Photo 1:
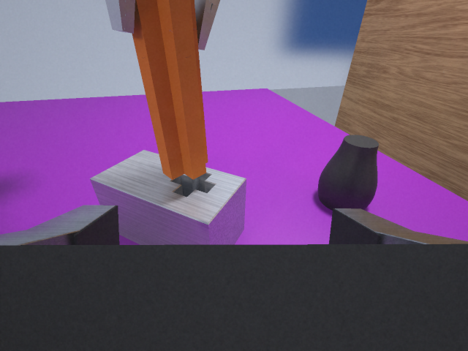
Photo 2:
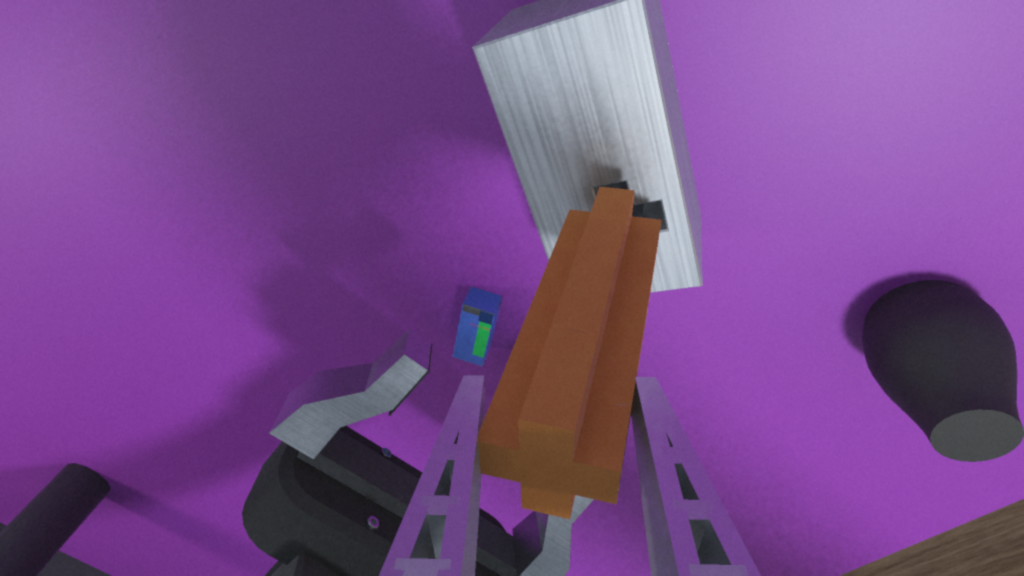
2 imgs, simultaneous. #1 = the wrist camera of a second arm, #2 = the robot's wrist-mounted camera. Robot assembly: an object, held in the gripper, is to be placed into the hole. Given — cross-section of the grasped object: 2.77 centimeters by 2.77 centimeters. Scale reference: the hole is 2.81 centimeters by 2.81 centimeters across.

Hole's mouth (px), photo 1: (193, 182)
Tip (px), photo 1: (186, 167)
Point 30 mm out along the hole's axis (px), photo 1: (188, 140)
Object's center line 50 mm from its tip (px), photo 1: (174, 86)
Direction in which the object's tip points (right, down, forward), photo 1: [0.01, 0.82, 0.57]
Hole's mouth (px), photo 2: (619, 223)
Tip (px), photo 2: (613, 229)
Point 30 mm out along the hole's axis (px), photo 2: (609, 276)
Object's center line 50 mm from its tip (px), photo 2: (584, 334)
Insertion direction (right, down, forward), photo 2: [0.24, -0.59, 0.78]
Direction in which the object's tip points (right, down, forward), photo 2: [0.27, -0.59, 0.76]
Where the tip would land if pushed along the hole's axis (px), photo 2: (616, 212)
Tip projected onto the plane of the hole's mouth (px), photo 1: (188, 180)
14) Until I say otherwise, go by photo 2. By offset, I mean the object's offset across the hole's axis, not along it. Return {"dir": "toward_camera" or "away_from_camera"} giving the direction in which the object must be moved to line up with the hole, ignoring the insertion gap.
{"dir": "away_from_camera"}
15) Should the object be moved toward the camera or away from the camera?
away from the camera
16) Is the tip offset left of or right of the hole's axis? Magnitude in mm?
Left, 1.6 mm
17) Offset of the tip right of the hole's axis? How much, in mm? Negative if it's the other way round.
-1.6
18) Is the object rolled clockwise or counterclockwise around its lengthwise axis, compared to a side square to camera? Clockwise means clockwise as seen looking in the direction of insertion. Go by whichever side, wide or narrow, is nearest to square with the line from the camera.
Counterclockwise
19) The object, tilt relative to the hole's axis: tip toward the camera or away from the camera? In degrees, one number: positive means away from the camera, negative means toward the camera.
-1
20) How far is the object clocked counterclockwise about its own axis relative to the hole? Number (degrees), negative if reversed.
-18
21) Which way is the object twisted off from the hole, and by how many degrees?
Clockwise, 18°
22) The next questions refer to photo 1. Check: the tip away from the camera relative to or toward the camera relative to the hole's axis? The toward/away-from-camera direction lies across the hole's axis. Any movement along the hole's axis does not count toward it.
Away
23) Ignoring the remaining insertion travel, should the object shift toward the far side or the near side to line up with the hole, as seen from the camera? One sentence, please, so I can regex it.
It should shift toward the near side.
